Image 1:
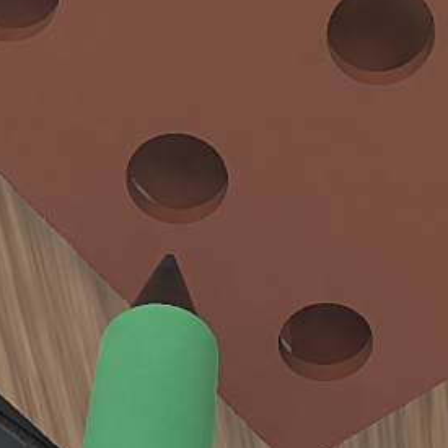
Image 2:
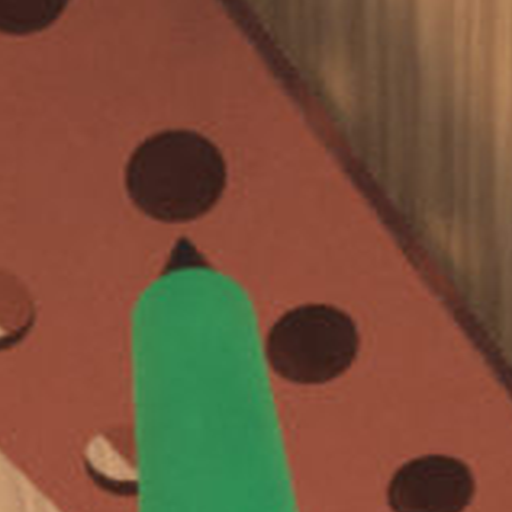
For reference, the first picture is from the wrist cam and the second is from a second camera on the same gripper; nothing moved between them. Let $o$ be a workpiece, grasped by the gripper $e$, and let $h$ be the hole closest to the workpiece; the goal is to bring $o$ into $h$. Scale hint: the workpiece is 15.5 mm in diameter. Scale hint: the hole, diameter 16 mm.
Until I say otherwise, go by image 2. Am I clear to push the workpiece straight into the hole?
Yes. It's lined up and straight, so push it straight in.
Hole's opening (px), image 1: [177, 179]
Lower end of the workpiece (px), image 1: [169, 258]
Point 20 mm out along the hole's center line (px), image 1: [169, 245]
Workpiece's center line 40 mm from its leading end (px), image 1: [150, 429]
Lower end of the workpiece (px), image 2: [182, 241]
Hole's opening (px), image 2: [175, 177]
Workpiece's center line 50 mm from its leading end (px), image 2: [208, 440]
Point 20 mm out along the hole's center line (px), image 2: [182, 230]
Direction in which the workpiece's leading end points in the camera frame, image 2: [0.00, -0.50, 0.87]
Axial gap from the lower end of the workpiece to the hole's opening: 23.7 mm
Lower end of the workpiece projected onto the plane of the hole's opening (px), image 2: [174, 176]
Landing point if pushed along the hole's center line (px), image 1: [178, 179]
